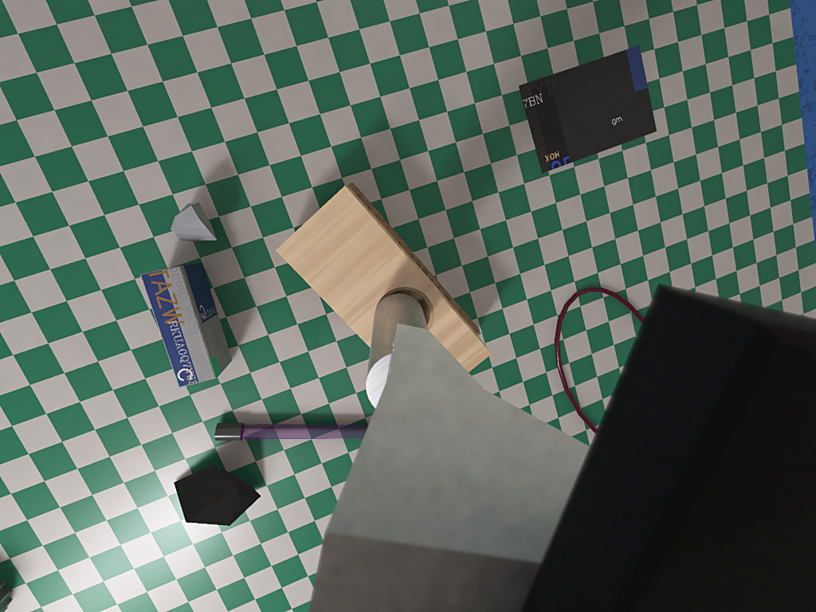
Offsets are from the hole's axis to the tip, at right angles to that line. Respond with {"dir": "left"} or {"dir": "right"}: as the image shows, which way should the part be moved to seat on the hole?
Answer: {"dir": "right"}
